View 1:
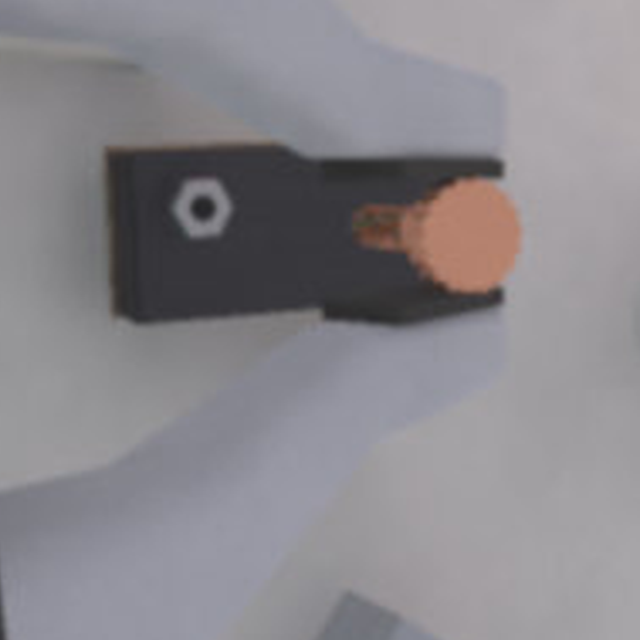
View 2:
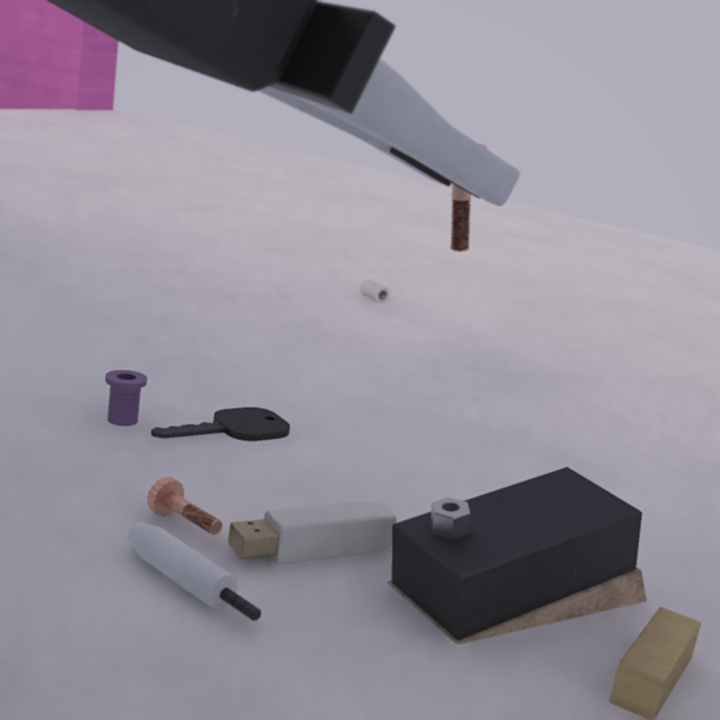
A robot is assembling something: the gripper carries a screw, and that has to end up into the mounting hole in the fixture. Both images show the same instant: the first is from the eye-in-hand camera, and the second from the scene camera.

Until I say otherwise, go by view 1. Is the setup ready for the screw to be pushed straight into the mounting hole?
Yes. It's lined up and straight, so push it straight in.
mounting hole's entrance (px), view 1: (203, 208)
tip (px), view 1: (370, 225)
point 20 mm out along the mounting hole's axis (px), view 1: (235, 211)
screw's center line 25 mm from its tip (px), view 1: (467, 235)
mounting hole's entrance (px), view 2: (450, 507)
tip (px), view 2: (459, 249)
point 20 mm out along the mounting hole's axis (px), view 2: (452, 443)
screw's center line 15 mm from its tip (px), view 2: (461, 191)
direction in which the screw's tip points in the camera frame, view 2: [0.01, 0.92, 0.39]
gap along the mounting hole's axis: 75.6 mm
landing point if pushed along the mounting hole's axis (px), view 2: (450, 507)
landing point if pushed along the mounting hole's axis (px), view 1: (203, 208)
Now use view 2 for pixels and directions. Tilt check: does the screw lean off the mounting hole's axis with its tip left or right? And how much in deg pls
right, 0.3°
